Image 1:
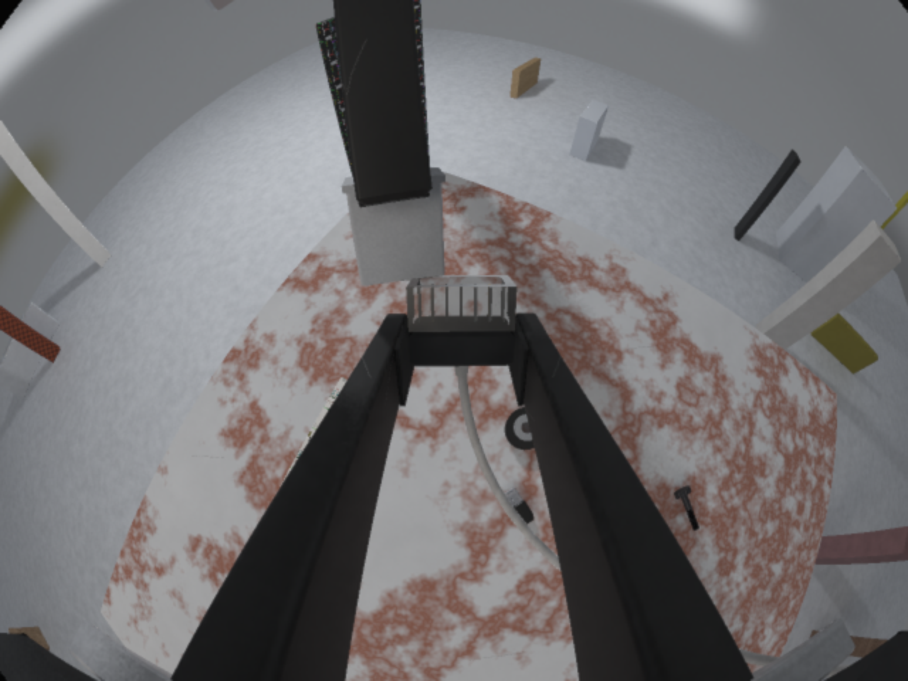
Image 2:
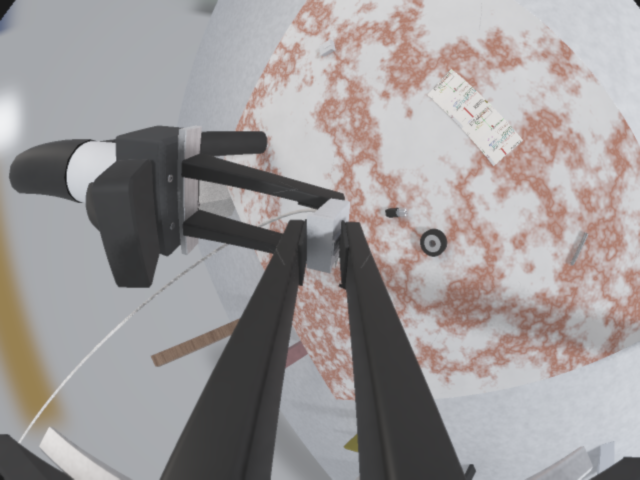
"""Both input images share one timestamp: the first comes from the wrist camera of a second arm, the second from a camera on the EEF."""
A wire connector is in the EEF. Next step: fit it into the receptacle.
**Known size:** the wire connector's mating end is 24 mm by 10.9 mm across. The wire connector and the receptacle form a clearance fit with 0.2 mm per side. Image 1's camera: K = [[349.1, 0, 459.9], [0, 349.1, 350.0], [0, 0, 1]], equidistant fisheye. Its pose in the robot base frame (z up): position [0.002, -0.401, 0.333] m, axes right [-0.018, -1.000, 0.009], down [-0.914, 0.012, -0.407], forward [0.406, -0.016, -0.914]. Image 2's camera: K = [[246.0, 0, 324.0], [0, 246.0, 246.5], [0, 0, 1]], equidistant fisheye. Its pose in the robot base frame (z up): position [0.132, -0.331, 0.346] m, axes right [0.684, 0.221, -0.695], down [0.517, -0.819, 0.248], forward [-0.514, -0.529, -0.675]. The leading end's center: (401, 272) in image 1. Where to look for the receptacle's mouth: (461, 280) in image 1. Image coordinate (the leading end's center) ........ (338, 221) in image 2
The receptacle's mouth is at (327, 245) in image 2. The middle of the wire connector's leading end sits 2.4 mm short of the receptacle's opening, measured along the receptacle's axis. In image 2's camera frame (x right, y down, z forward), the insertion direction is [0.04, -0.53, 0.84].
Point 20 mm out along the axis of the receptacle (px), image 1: (460, 210)
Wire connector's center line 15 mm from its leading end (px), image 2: (329, 232)
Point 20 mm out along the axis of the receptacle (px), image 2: (326, 266)
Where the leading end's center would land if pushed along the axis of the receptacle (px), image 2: (338, 219)
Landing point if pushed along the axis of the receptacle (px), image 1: (402, 280)

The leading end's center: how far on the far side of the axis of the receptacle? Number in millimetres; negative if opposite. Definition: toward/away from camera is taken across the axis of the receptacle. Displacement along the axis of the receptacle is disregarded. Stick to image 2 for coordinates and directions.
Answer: -16.4

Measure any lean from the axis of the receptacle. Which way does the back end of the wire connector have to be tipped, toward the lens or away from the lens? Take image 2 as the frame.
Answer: Away from the lens

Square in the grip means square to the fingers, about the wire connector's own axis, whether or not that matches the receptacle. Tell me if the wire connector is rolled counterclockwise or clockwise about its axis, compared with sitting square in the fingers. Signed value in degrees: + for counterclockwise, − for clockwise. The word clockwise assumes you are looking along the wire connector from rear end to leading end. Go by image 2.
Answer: -1

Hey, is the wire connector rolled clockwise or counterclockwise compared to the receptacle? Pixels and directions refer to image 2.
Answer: Counterclockwise

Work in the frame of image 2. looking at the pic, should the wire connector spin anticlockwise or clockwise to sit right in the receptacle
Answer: clockwise

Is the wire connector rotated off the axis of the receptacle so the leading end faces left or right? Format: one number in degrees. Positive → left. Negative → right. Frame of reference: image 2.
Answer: -17

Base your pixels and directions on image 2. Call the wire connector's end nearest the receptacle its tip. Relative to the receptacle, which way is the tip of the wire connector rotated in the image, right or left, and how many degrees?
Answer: Right, 17 degrees

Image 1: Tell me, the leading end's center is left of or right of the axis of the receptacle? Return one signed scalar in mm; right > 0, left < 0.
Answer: -17.1

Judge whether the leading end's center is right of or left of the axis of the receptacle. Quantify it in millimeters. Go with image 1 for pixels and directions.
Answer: 17.1 mm left
